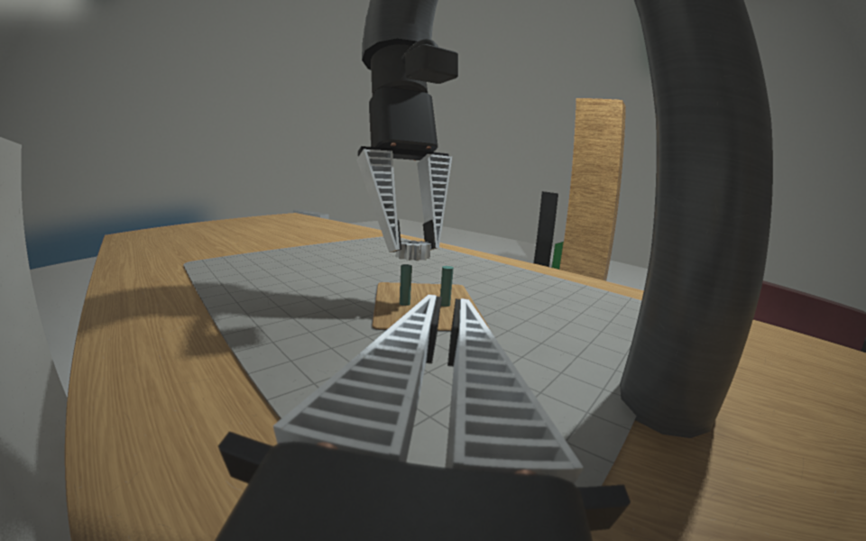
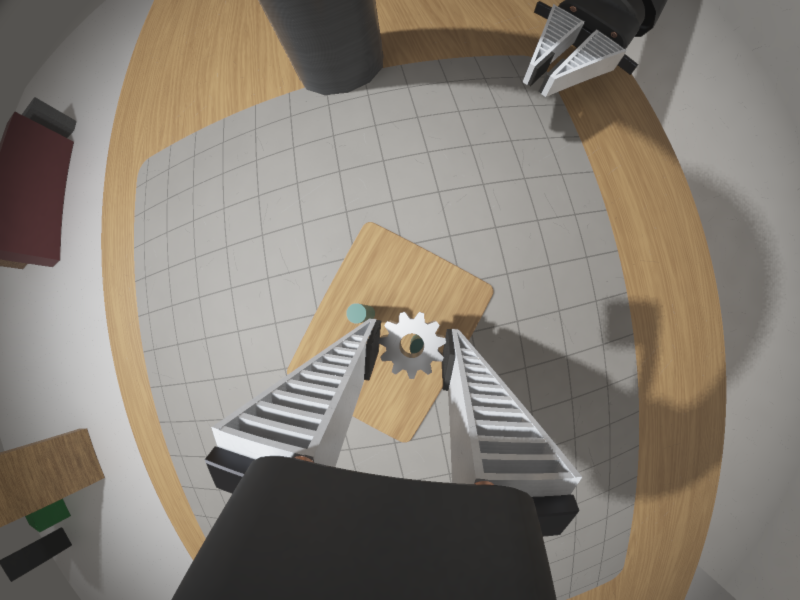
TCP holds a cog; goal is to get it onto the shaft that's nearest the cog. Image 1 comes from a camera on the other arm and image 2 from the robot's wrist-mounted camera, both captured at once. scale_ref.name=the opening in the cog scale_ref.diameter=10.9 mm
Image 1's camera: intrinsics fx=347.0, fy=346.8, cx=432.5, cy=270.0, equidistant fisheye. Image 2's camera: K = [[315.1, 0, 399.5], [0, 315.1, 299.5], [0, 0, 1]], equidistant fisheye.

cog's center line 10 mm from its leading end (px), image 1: (413,245)
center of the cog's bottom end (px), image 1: (412,257)
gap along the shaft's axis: 8.1 mm
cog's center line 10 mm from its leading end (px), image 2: (412,344)

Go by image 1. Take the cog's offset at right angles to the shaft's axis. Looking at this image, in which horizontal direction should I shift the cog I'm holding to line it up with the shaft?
To the left.

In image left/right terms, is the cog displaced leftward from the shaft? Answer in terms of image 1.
No
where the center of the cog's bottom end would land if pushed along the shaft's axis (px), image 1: (412,266)
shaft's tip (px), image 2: (419,348)
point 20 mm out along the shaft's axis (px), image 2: (420,353)
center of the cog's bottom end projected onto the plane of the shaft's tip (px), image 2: (412,340)
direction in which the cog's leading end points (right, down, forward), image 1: [-0.06, 0.97, 0.23]
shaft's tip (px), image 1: (406,265)
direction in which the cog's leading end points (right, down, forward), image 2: [0.06, 0.02, 1.00]
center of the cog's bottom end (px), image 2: (412,342)
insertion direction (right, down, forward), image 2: [0.05, 0.04, 1.00]
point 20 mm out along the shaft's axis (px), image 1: (407,243)

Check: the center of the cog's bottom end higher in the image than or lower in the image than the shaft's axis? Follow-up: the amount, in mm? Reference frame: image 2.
3.9 mm higher

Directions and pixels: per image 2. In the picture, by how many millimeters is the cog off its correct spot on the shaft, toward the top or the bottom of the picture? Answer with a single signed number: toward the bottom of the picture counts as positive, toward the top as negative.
-3.9 mm
